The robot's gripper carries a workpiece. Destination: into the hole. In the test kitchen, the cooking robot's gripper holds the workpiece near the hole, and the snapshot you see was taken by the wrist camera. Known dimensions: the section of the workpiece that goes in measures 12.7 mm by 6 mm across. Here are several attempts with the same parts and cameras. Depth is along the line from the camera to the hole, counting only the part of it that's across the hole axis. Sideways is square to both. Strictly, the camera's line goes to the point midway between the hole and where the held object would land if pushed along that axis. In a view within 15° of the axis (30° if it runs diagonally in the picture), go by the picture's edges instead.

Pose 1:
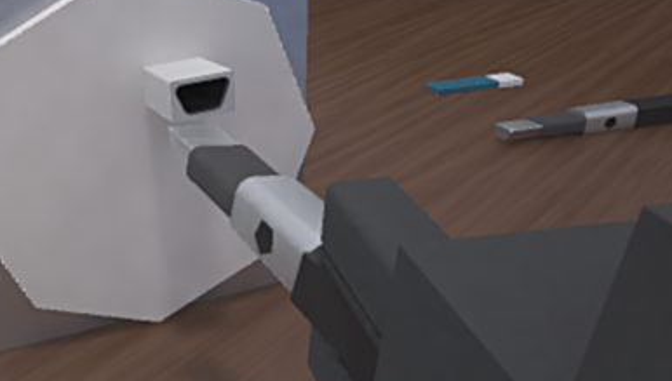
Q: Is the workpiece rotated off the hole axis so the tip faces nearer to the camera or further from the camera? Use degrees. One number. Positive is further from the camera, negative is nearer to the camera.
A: -4
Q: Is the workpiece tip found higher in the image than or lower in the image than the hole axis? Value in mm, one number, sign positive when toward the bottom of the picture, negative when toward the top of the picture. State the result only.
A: 10
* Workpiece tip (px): (190, 136)

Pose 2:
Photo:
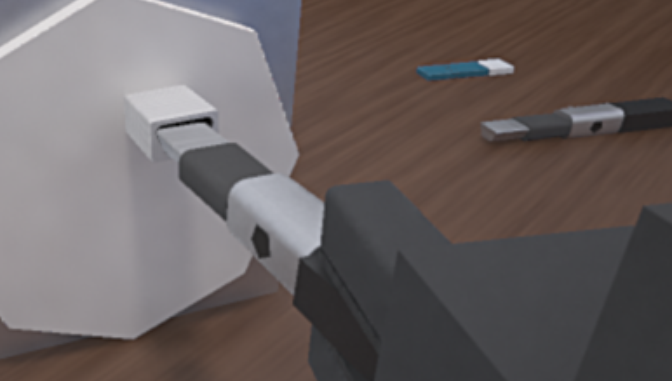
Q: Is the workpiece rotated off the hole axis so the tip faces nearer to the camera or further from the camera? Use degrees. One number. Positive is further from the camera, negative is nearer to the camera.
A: -2
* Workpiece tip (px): (179, 137)

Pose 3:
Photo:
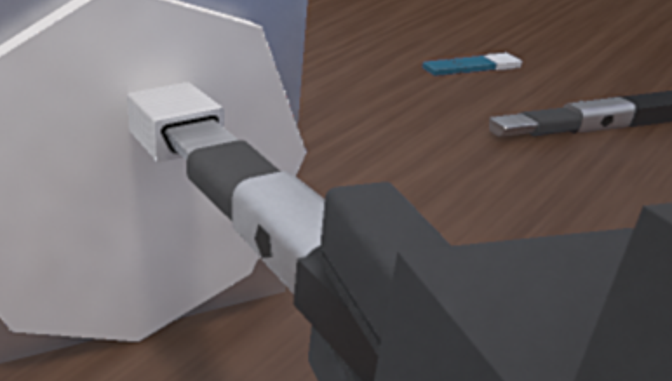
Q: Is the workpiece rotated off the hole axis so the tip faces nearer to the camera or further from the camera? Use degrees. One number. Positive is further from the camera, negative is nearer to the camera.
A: 0
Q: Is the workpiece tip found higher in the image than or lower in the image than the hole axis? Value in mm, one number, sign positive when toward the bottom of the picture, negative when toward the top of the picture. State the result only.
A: 0
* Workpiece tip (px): (190, 135)

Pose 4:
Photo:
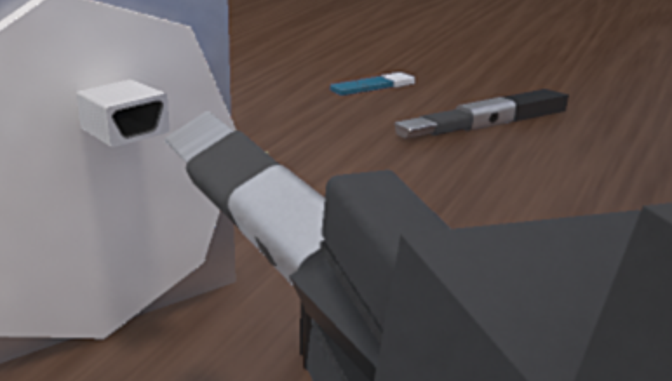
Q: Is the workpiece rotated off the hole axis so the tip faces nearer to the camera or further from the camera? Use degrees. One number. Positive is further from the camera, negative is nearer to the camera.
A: 3
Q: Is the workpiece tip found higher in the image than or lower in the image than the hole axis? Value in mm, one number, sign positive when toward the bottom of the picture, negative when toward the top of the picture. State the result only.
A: -3
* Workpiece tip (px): (190, 133)

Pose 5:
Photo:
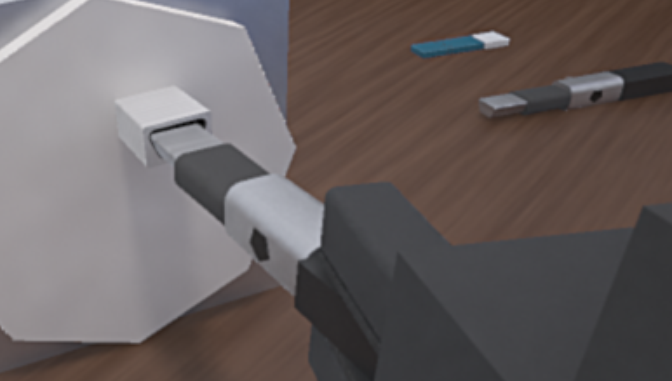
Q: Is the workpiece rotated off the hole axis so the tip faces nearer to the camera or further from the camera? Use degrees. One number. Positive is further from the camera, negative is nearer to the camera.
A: -1
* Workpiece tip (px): (174, 140)

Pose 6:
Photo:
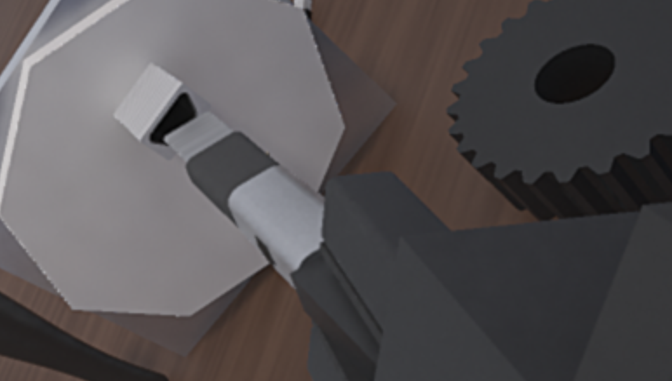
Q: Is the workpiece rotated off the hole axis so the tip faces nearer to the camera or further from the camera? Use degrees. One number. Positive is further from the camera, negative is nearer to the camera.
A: 0
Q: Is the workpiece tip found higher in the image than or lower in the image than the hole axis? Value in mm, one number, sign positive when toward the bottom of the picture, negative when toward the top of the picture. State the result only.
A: 0
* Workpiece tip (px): (190, 133)

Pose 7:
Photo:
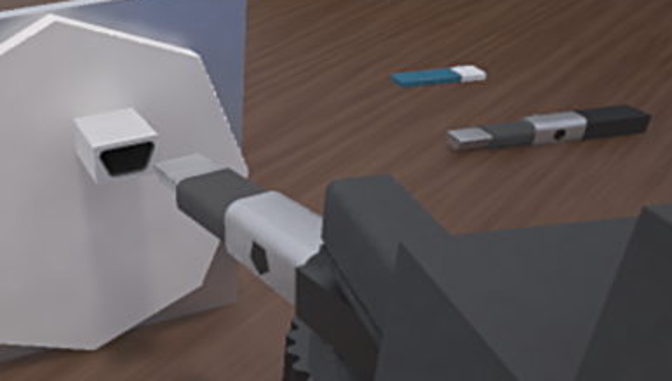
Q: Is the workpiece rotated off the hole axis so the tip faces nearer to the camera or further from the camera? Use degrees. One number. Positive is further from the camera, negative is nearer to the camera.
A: 3
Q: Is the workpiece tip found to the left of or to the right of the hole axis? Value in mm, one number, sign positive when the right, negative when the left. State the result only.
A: 8
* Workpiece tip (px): (176, 169)

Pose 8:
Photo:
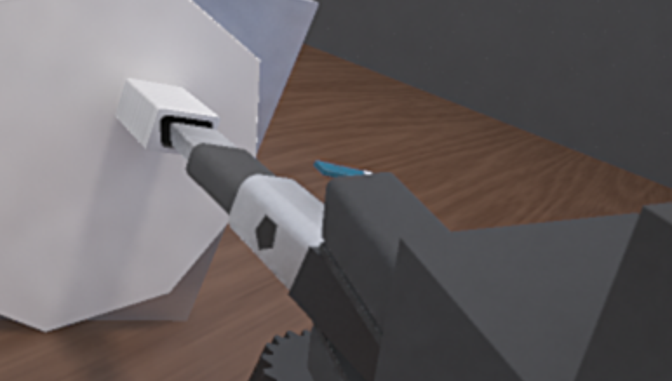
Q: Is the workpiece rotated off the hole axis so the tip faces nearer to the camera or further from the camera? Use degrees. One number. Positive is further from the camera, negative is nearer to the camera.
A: 5
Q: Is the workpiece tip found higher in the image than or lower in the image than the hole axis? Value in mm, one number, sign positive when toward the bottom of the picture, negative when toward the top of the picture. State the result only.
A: 0
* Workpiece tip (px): (190, 137)
